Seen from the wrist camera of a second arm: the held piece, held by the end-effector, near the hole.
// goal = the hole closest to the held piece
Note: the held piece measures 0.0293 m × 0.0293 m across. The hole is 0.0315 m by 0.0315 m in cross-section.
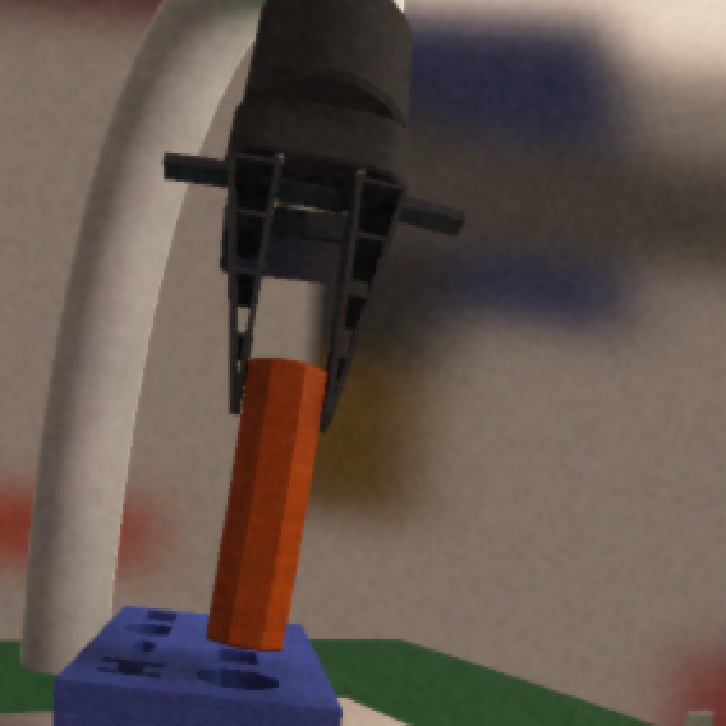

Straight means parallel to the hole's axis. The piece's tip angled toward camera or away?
toward
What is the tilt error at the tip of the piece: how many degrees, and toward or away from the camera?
3° toward the camera
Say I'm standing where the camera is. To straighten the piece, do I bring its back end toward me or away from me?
Toward
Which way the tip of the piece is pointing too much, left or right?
It points too much to the left.
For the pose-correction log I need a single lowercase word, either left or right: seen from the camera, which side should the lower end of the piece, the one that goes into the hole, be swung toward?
right
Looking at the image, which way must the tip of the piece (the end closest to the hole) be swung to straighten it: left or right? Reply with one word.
right
